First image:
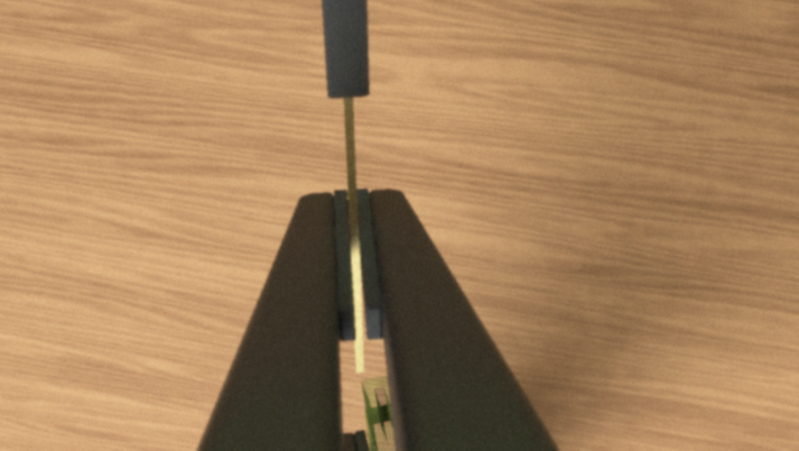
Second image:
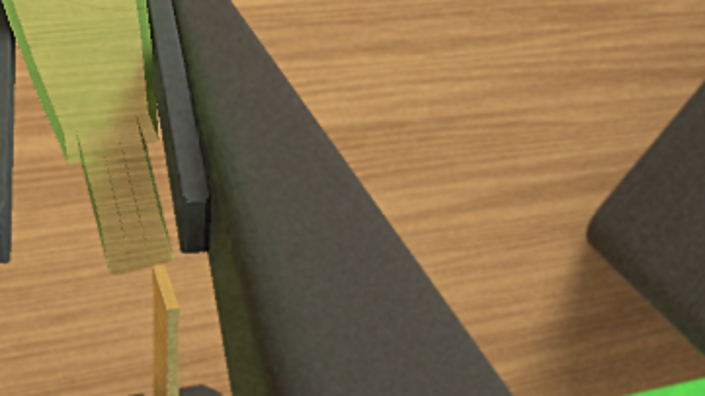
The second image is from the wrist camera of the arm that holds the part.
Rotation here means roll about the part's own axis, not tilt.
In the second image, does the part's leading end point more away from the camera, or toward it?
away
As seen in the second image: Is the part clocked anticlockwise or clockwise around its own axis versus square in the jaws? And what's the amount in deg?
anticlockwise, 2°
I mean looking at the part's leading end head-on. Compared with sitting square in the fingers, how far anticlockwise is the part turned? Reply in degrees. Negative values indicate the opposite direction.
-2
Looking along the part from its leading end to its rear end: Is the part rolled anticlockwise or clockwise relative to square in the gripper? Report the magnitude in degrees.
clockwise, 2°
